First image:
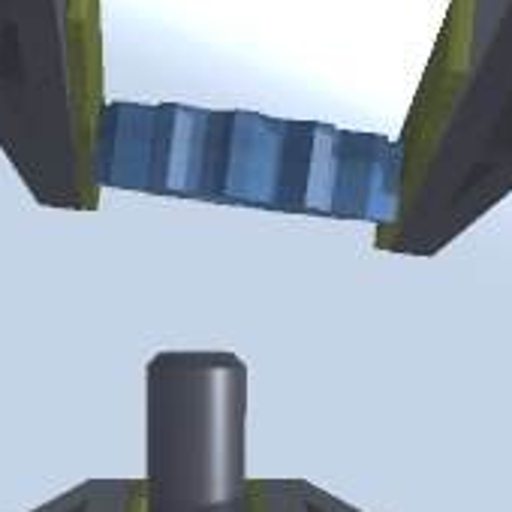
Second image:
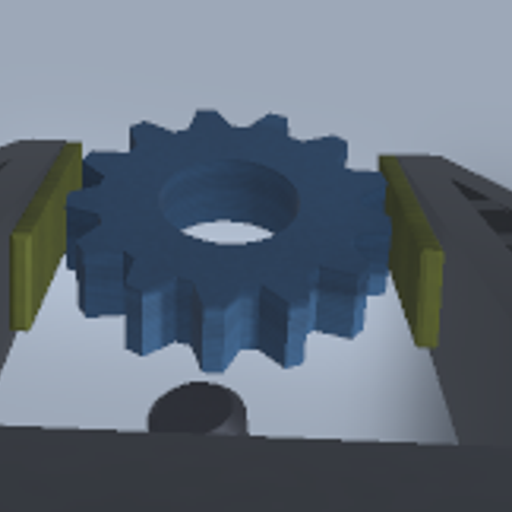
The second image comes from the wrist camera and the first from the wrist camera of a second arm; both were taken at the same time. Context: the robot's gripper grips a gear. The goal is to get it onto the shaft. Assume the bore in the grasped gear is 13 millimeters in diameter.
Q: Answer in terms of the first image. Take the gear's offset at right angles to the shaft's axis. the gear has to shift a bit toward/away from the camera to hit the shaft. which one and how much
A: toward, 4.0 mm
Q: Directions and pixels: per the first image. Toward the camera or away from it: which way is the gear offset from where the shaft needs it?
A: Away
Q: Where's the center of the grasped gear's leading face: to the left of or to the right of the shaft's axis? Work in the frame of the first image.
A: Right
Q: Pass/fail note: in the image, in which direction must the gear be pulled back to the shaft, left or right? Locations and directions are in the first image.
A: Left
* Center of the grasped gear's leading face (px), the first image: (241, 203)
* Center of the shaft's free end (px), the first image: (196, 353)
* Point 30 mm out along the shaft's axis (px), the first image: (196, 34)
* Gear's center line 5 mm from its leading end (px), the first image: (248, 151)
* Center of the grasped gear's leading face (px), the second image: (226, 263)
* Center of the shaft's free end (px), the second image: (195, 407)
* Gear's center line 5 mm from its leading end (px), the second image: (228, 221)
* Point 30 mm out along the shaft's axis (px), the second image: (157, 155)
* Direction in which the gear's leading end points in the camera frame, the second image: [-0.02, 0.82, 0.57]
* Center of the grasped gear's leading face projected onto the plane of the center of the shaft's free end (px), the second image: (241, 377)
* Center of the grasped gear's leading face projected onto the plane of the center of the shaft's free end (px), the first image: (240, 350)
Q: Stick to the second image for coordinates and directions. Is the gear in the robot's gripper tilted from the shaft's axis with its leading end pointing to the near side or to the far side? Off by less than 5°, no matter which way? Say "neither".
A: neither
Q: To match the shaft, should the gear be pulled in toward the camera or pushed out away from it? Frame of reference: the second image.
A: Pulled in
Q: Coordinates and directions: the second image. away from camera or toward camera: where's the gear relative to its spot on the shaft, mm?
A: away from camera, 3.4 mm
